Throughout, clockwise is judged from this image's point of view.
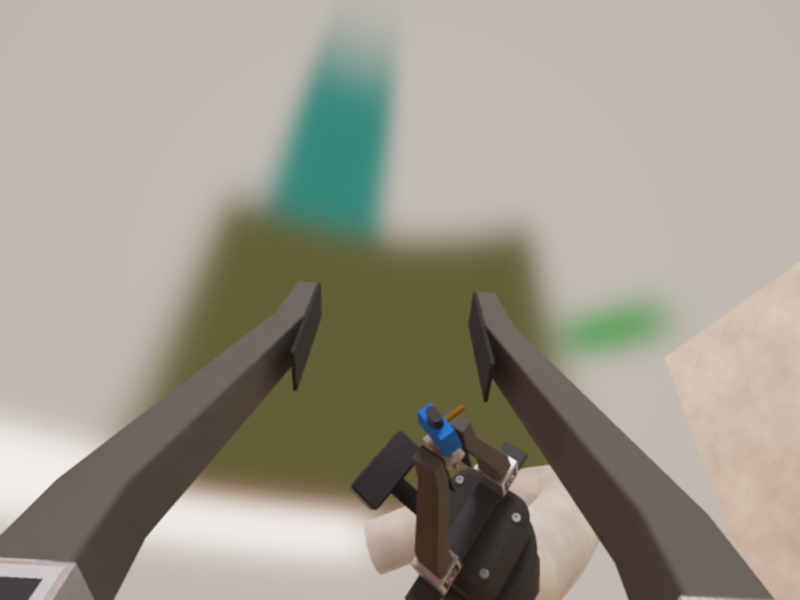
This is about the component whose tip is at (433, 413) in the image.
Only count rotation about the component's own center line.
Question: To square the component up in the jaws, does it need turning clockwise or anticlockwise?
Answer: anticlockwise
